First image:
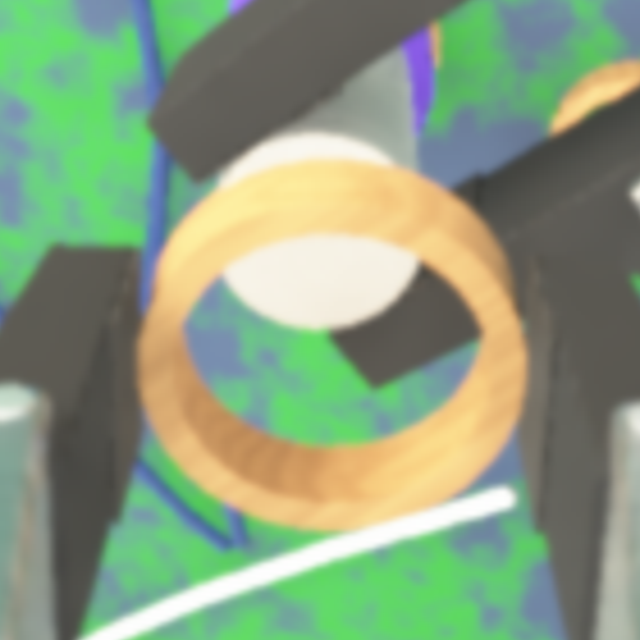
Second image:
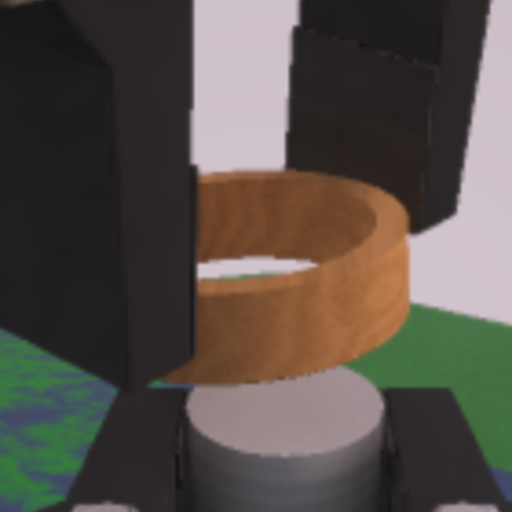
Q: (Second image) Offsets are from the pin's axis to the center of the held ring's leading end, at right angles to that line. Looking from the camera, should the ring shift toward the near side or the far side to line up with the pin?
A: Near side
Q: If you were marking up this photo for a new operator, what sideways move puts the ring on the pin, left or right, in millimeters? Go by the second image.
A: Right, 5 mm
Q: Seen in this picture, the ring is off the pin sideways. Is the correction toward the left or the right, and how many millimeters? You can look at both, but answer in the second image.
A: Toward the right, 5 mm
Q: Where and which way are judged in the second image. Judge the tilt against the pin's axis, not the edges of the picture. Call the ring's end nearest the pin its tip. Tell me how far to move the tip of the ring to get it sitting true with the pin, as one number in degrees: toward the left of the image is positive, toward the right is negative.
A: 3°
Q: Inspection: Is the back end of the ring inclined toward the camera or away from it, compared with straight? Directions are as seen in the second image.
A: The back end is inclined 3° away from the camera.
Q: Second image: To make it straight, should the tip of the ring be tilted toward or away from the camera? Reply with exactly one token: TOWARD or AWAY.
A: AWAY
